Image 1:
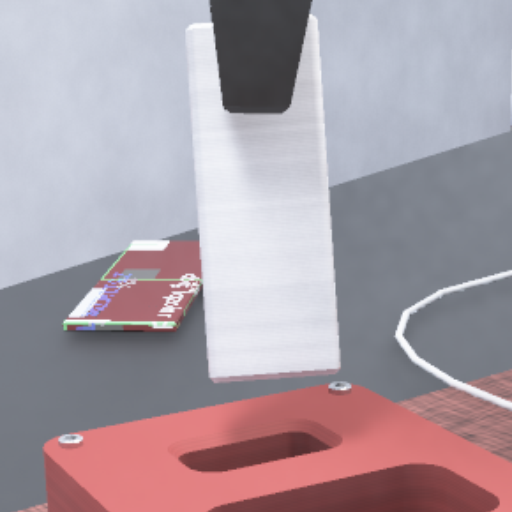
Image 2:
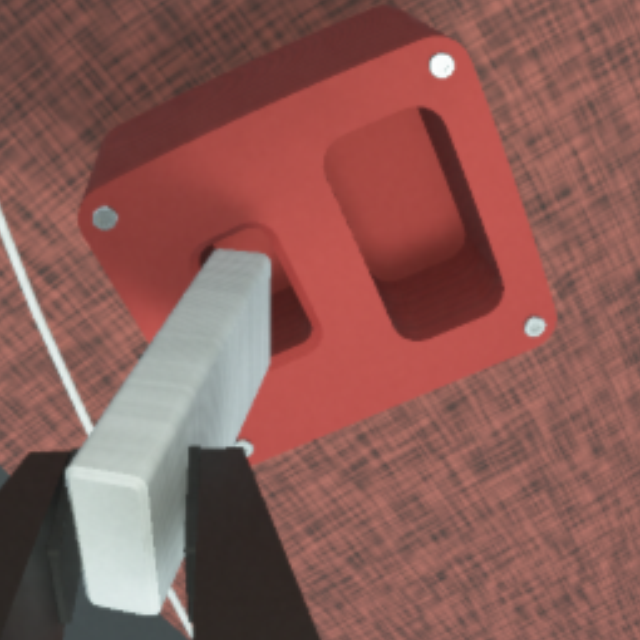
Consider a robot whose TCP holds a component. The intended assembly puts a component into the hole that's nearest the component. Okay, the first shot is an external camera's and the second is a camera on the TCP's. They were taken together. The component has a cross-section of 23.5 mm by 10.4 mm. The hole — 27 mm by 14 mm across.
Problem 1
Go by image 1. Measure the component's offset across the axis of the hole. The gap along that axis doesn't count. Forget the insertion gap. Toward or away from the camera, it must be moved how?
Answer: Toward the camera
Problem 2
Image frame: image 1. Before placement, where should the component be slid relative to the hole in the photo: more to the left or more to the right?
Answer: It should be slid more to the left.
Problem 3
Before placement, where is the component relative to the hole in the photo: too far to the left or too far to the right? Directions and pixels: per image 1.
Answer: It's too far to the right.
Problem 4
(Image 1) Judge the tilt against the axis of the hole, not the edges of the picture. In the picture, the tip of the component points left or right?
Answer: right
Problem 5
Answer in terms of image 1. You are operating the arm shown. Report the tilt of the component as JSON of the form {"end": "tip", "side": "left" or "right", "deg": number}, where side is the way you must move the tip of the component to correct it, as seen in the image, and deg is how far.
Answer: {"end": "tip", "side": "left", "deg": 3}
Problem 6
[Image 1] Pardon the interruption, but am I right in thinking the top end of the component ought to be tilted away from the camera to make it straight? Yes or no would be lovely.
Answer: No
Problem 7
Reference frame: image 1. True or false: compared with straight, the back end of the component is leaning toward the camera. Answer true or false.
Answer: false
